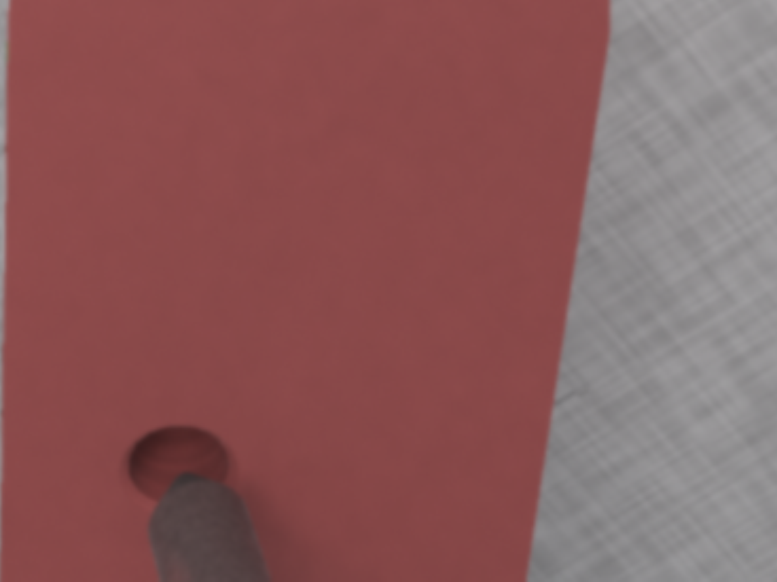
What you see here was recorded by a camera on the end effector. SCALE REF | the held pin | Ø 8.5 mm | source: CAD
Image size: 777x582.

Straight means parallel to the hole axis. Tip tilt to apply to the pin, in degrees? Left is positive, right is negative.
-9°

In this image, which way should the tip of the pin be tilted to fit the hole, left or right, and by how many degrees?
Right, 9 degrees

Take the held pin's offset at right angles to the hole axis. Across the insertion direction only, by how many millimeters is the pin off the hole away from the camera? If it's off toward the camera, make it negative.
+0.8 mm

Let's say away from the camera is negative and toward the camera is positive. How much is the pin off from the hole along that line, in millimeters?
-0.8 mm

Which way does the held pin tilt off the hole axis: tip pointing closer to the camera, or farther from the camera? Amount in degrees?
Farther, 3°

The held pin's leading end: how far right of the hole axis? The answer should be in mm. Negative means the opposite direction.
+0.5
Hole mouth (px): (178,472)
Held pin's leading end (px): (185,482)
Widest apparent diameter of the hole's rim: 102 px
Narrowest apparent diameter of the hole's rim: 80 px
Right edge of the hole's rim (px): (229,469)
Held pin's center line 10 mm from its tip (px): (211,567)
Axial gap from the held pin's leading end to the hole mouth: 0.3 mm
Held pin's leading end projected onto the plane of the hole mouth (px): (185,479)
